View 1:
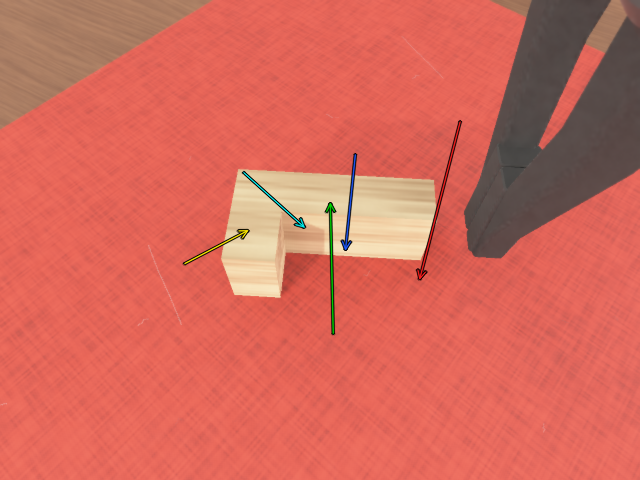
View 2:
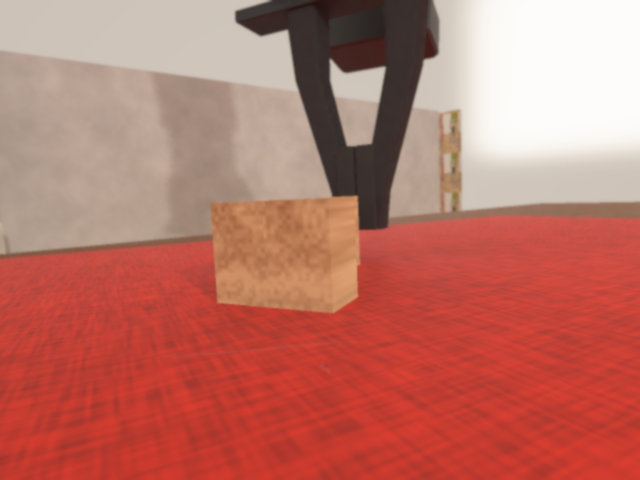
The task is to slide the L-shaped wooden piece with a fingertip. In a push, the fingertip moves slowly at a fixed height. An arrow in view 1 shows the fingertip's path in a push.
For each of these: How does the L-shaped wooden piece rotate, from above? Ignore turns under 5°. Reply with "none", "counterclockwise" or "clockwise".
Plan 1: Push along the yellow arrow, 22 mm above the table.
none
